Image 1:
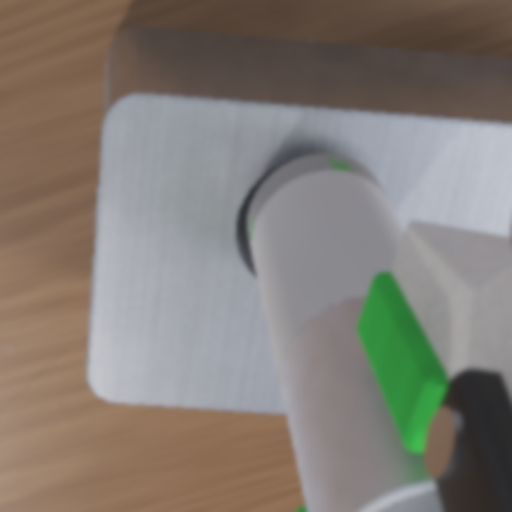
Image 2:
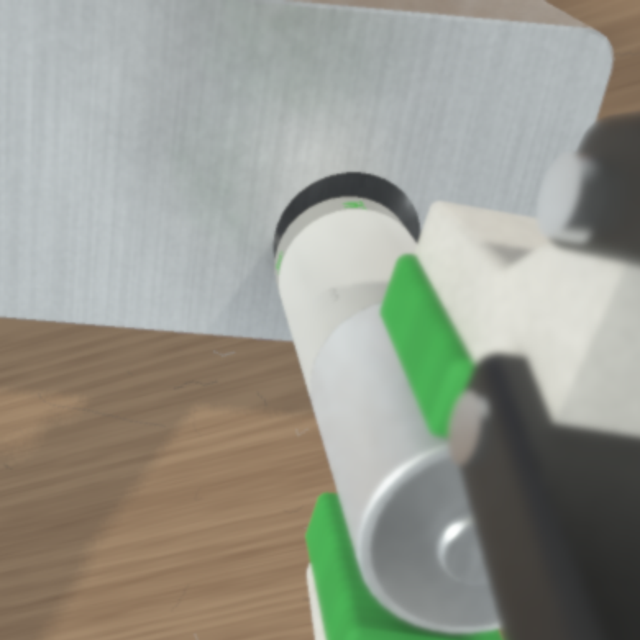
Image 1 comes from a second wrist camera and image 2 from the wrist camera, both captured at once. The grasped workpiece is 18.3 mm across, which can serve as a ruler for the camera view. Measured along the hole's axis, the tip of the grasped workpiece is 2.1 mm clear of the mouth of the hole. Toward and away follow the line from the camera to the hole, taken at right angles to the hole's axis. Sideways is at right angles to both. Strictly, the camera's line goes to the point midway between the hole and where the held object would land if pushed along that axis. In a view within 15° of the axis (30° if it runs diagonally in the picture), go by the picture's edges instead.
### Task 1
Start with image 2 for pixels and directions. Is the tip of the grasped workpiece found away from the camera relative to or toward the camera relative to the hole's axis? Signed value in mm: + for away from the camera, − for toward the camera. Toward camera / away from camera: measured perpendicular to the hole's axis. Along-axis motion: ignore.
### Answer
+1.6
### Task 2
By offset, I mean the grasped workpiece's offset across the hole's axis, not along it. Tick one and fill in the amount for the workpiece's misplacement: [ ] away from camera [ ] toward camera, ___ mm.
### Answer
Away from camera, 1.6 mm
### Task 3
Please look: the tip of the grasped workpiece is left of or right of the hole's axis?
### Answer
left
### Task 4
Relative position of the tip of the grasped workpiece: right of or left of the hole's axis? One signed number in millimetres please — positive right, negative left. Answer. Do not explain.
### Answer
-1.4
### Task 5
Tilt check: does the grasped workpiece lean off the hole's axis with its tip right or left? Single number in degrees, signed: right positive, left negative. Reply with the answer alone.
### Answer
-2
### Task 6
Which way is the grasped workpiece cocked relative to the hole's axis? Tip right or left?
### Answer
left
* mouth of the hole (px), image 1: (308, 227)
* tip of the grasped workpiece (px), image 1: (316, 218)
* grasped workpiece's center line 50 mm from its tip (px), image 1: (398, 452)
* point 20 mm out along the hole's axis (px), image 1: (335, 290)
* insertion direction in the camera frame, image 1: [-0.01, -0.52, 0.85]
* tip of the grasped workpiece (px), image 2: (342, 263)
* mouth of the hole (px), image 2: (346, 242)
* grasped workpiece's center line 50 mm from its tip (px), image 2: (431, 446)
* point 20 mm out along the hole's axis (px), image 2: (371, 307)
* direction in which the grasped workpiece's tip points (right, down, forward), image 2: [0.01, -0.45, 0.90]
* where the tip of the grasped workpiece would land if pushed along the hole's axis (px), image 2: (340, 257)
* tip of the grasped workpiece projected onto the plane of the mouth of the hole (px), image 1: (314, 213)
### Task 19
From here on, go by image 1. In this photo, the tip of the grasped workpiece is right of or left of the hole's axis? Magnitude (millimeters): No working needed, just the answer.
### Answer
right, 1.5 mm
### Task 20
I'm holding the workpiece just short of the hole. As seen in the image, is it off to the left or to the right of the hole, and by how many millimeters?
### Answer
To the right, 1.5 mm
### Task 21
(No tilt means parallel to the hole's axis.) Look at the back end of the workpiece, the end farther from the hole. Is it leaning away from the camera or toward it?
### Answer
Away
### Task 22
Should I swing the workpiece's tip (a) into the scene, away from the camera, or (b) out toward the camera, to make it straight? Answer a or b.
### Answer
a
